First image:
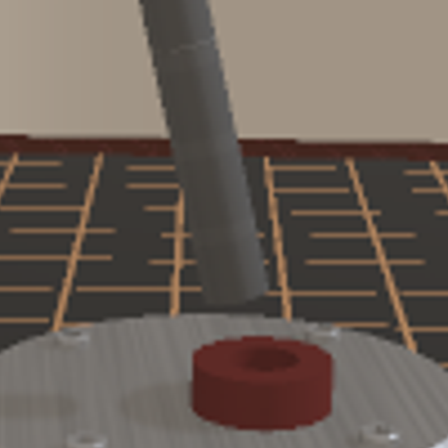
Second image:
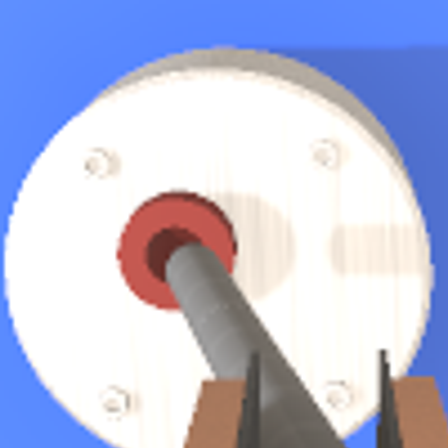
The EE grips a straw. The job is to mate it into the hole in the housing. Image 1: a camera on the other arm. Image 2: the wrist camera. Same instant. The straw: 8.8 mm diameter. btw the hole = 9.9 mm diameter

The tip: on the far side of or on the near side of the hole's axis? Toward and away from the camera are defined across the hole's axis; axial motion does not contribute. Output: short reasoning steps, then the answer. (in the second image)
The second image: tip at (193, 271), hole at (175, 256)
The first image: tip at (236, 293), hole at (262, 358)
Let g be the gap along the axis, d the offset away from the second image's camera, and s the offset to the right in the second image
s ≈ 3.5 mm
In the second image it looks 1.2 mm out along the axis: 0.27 g + 0.96 d - 0.03 s = 1.2
In the first image it looks 8.5 mm out along the axis: 0.95 g + 0.31 d + 0.08 s = 8.5
Solving: g = 9.0 mm, d = -1.2 mm
Answer: Near side
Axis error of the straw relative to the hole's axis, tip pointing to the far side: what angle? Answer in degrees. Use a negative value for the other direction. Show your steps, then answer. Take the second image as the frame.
Tip at (193, 271)
50 mm back along its center line: (252, 373)
If it were straight, that would be at (159, 378)
The difference has a component of 31.4 px to the near side
At about 7.64 px/mm, that's 31.4 / 7.64 = 4.1 mm
Its tail end leans asin(4.1 / 50) = 5° that way, so its tip points to the far side
Answer: +5
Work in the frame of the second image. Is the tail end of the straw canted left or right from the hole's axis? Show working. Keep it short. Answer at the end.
Tip at (193, 271)
50 mm back along its center line: (252, 373)
If it were straight, that would be at (159, 378)
The difference has a component of 86.3 px right
At about 8.3 px/mm, that's 86.3 / 8.3 = 10.4 mm
Its tail end leans asin(10.4 / 50) = 12° that way, so its tip points left
Answer: Right
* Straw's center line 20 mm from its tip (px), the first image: (205, 150)
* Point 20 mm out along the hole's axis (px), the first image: (266, 213)
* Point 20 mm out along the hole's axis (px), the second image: (162, 290)
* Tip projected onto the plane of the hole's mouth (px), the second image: (198, 256)
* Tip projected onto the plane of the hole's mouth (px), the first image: (235, 359)
